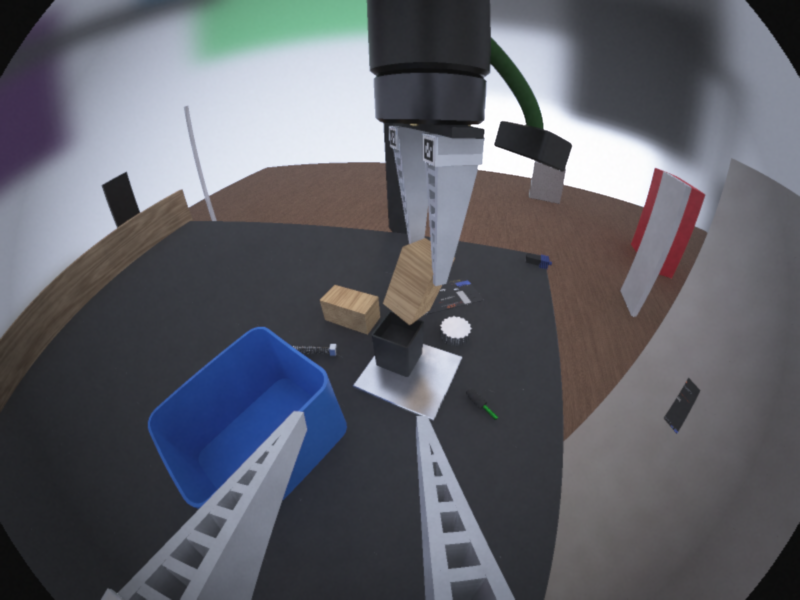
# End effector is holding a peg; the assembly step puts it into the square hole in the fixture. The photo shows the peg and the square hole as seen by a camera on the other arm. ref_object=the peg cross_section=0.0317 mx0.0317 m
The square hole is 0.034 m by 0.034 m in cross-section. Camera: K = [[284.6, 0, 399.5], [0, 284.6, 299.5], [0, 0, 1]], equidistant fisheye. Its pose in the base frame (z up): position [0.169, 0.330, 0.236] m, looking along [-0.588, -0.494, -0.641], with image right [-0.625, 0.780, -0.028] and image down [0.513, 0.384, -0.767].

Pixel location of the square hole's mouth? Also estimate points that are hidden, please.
[398, 328]
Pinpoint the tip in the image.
[406, 306]
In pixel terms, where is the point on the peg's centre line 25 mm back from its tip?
[415, 286]
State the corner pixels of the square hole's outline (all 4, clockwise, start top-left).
[390, 311], [422, 321], [406, 346], [372, 334]
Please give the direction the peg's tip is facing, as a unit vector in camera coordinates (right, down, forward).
[-0.28, 0.72, 0.64]
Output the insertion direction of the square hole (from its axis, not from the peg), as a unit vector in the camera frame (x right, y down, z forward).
[0.03, 0.77, 0.64]
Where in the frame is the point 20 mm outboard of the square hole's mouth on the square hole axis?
[397, 312]
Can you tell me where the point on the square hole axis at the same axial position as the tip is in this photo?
[397, 315]
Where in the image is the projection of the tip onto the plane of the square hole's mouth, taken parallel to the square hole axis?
[407, 319]
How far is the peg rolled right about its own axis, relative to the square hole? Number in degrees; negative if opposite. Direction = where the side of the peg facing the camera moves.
-13
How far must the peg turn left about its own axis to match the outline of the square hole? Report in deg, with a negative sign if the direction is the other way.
-13
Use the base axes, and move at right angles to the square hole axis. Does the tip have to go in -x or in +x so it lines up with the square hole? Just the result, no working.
+x
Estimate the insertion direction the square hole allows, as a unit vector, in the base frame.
[0.00, 0.00, -1.00]
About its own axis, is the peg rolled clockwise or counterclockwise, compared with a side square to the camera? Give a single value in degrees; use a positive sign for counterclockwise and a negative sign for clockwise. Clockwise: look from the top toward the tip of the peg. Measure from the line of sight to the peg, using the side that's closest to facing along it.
-23
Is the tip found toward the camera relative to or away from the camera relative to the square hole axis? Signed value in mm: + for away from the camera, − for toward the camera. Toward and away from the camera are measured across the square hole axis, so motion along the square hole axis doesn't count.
11.7
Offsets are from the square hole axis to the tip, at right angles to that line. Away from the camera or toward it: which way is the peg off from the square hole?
away
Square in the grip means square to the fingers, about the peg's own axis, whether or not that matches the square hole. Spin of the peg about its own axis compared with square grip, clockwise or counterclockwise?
Counterclockwise
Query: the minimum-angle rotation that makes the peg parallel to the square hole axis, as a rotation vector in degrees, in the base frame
[15, 10, 0]
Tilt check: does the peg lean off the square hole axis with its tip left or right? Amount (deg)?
Left, 18°
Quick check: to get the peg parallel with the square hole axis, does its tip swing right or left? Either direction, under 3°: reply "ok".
Right
